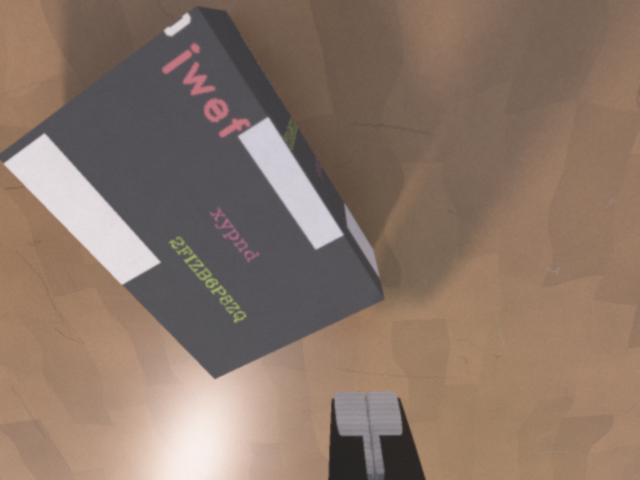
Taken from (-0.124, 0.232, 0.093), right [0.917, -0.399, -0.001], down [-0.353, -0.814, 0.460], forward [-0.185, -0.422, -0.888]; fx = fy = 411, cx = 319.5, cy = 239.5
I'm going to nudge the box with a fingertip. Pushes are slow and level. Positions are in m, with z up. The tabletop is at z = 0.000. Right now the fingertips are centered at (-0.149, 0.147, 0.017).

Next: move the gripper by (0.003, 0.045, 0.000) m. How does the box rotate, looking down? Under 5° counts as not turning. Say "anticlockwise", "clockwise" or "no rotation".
anticlockwise
